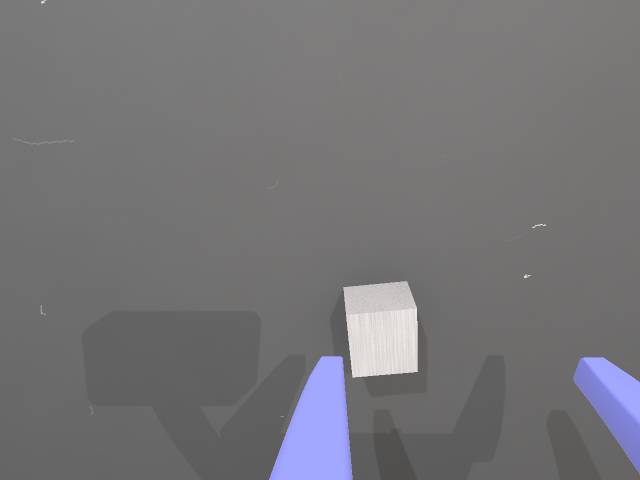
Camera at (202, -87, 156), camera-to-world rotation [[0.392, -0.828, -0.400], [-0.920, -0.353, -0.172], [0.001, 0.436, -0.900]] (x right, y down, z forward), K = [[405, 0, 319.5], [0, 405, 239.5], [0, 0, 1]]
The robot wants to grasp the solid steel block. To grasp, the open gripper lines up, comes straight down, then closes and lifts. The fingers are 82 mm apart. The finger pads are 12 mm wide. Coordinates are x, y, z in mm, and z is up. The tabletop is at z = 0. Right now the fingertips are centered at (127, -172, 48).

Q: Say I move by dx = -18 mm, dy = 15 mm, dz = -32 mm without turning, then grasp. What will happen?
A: It's held firmly, and lifts cleanly.

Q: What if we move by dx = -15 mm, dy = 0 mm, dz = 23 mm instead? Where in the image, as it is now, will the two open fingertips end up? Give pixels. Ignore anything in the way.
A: (326, 454) and (587, 455)

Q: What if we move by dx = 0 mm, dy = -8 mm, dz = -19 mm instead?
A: (359, 340) and (566, 340)
